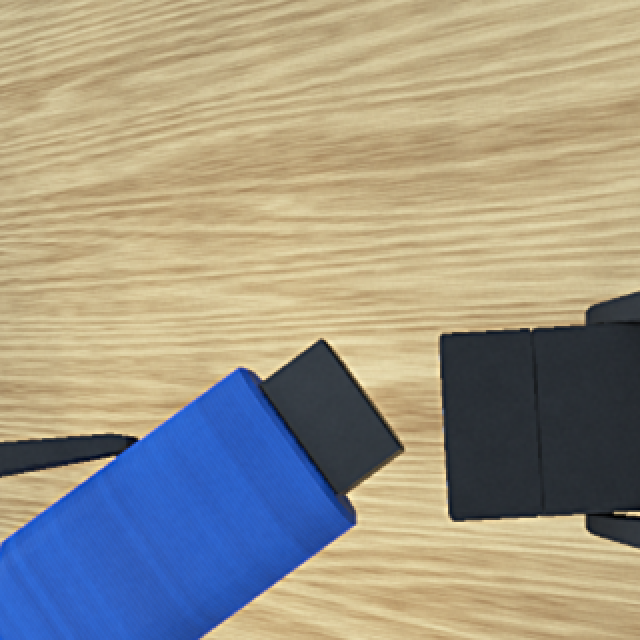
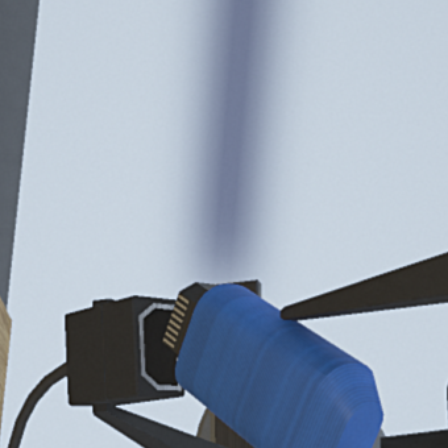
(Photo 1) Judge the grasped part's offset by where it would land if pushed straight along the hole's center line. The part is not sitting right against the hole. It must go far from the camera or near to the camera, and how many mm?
Near to the camera, by 0.9 mm.

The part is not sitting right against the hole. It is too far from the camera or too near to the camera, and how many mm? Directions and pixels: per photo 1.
Too far from the camera, by 0.9 mm.

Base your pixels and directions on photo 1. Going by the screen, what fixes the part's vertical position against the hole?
Bring it lower

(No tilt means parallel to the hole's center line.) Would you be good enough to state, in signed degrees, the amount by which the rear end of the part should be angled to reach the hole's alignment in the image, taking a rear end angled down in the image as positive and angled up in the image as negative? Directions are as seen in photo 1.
-33°

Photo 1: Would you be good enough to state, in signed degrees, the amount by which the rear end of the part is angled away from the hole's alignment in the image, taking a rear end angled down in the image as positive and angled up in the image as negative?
+33°

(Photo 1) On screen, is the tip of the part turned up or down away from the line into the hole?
up
